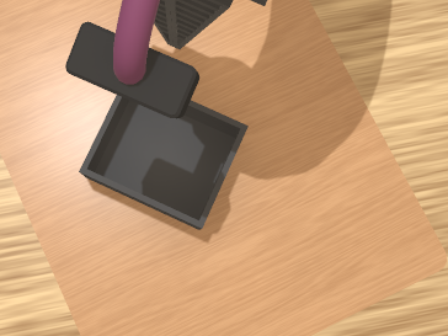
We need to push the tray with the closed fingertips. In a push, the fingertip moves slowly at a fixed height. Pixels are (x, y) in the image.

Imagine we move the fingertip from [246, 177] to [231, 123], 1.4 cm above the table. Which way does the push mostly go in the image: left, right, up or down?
up

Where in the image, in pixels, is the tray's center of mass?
[164, 154]

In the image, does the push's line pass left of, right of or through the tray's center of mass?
Right of it

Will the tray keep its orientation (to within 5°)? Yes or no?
No
